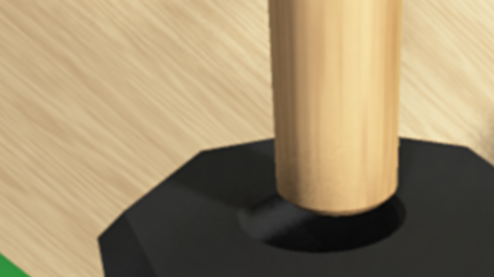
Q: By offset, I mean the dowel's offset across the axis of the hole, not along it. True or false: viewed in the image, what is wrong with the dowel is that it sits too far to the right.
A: True
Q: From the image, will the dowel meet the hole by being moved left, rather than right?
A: Yes
